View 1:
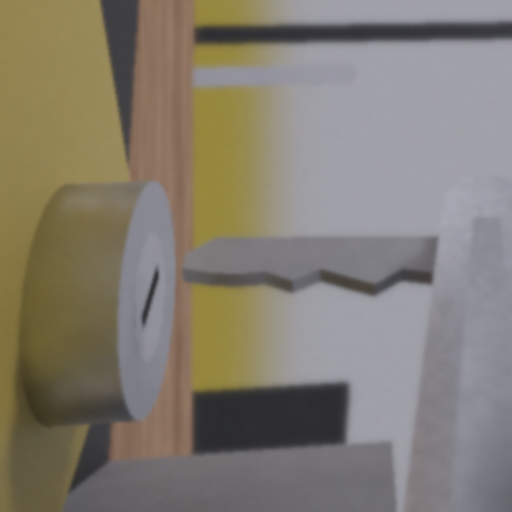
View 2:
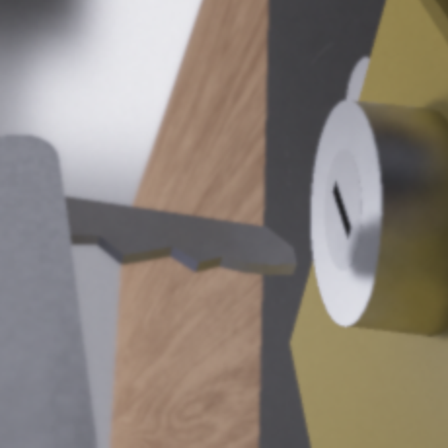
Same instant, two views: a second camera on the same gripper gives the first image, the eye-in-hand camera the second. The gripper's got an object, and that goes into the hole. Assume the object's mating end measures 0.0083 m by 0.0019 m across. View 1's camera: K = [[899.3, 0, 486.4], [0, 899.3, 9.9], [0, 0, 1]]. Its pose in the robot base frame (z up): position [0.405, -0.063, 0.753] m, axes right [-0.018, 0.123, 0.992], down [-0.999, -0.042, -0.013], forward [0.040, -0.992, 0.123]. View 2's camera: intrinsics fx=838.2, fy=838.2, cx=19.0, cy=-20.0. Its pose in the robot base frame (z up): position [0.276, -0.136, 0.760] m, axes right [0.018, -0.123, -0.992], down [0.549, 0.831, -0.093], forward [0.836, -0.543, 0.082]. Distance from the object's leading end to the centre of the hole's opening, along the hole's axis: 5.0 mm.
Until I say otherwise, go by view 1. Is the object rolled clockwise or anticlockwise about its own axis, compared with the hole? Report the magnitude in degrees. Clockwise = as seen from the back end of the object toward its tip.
Clockwise, 3°
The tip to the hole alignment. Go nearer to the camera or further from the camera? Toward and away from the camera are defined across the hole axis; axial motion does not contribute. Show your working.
View 1: tip at (184, 267), hole at (150, 296)
View 2: tip at (293, 261), hole at (342, 209)
Let g be the gap along the axis, d the offset away from view 1's camera, and s the offset downward in view 1
s ≈ -3.0 mm
In view 1 it looks 3.4 mm out along the axis: 0.97 g + 0.23 d = 3.4
In view 2 it looks 6.9 mm across the axis (down is positive): -0.99 d - 0.11 s = 6.9
Solving: g = 5.1 mm, d = -6.6 mm
So: Further
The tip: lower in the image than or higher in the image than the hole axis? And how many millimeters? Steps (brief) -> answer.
Tip at (184, 267), hole at (150, 296)
Gap along the axis ≈ 5.0 mm
Pushed straight in, it lands at (137, 269)
Its miss has a component of 27.4 px toward the top of the picture
Scale that way ≈ 9.2 px/mm
Offset = 27.4 / 9.2 = 3.0 mm
So: Higher, 3.0 mm
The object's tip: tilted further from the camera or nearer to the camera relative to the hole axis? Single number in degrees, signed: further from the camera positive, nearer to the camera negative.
-2
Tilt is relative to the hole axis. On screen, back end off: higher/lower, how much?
Lower, 2°
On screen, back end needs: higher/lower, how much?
Higher, 2°
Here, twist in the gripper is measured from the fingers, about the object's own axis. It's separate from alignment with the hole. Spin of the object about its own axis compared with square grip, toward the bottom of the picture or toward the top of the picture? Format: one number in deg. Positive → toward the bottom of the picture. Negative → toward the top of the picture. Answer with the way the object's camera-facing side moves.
-3
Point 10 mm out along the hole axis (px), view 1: (238, 291)
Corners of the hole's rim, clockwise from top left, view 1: (156, 263), (158, 276), (143, 331), (140, 317)
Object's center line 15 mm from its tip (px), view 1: (321, 266)
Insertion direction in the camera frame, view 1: [-0.99, 0.01, -0.12]
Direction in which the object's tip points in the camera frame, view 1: [-0.99, -0.03, -0.15]
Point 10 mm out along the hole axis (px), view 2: (258, 199)
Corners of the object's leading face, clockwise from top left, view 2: (293, 247), (296, 263), (292, 274), (289, 258)
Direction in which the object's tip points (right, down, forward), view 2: [0.99, 0.14, -0.06]
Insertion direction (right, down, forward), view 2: [0.99, 0.09, -0.08]
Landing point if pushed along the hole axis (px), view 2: (335, 265)
